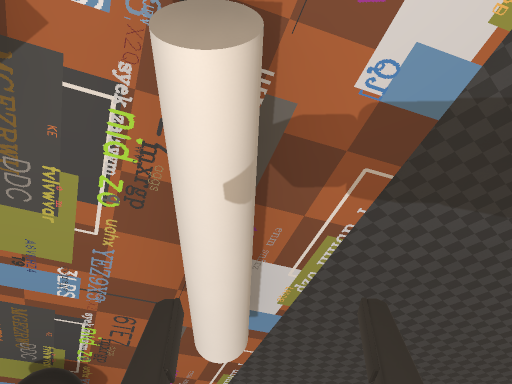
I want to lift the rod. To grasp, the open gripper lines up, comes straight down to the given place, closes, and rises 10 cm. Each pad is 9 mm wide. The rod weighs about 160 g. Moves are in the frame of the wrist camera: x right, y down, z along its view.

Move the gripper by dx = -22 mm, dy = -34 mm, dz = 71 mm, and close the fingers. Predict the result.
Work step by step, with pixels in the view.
Open fingertips: [160, 187] and [270, 185]
Their height above the table: 6 mm
Way in: clear.
The fingers overlap it by 27 mm from their tips.
Width at the pads: 33 mm
Once gripped, the pads press on it head-on.
Weight: about 160 g
Center of mass: [216, 236], 22 mm horizontally from the middle of where it's gripped
The pads can hold that.
Answer: It's held firmly, and lifts cleanly.

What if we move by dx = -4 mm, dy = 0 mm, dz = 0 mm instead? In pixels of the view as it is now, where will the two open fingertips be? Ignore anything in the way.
[169, 304] and [346, 303]
